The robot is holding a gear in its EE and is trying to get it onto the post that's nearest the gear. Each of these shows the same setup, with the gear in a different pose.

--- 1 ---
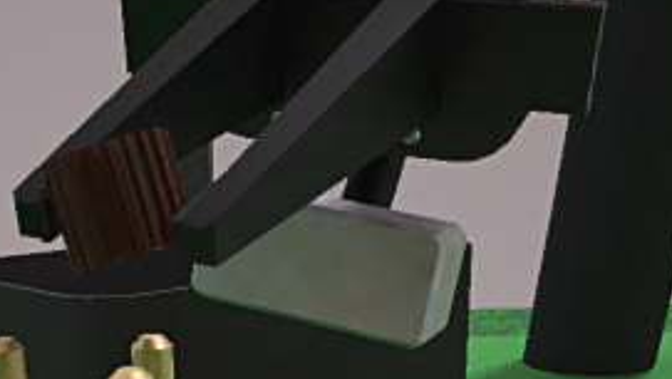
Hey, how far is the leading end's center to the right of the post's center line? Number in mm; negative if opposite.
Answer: -1.8

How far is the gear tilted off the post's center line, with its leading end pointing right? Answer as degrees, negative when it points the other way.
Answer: +14

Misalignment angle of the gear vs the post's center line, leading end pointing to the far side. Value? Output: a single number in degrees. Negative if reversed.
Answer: -7

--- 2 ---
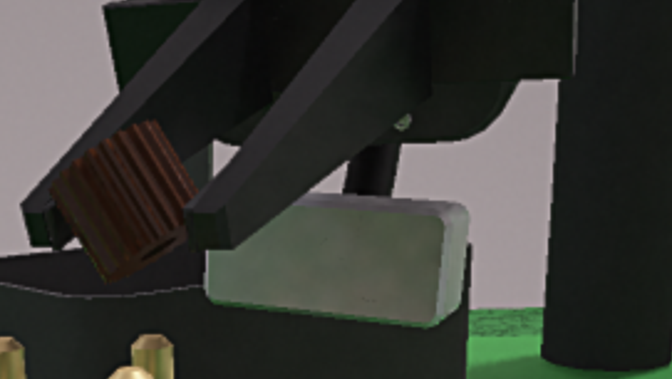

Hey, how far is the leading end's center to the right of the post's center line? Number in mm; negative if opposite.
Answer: +2.0

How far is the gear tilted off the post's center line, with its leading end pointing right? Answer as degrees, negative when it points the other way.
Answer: +29

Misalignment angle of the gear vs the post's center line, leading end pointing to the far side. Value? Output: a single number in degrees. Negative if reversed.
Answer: -16

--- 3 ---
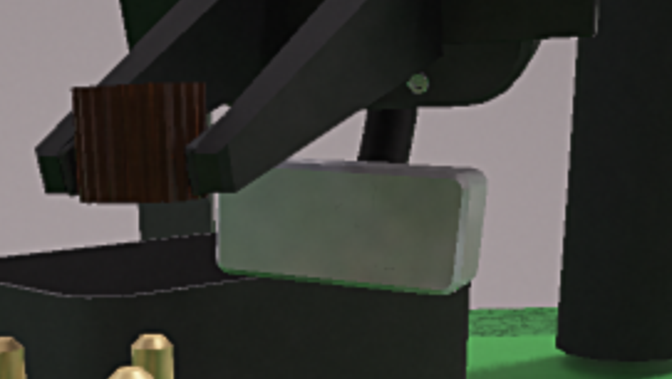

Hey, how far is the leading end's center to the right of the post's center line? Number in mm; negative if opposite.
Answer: 0.0

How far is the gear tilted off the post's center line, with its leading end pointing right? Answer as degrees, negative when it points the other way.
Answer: 0

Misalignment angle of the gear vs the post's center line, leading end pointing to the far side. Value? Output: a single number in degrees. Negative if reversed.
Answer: 0

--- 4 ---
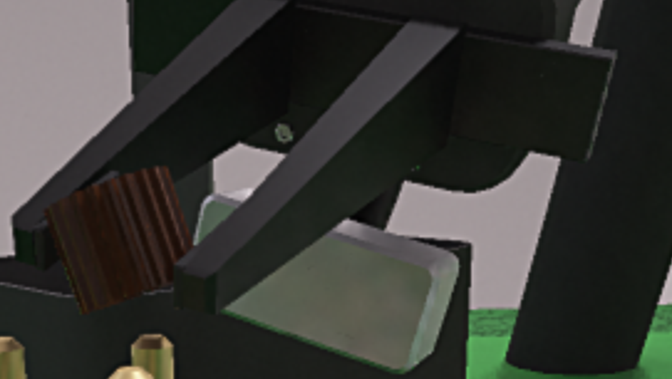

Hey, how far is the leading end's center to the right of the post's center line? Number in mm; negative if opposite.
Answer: -1.3

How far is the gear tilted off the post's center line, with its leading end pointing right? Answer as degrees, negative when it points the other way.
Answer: +17

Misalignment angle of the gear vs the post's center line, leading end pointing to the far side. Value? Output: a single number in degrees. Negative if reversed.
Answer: -10
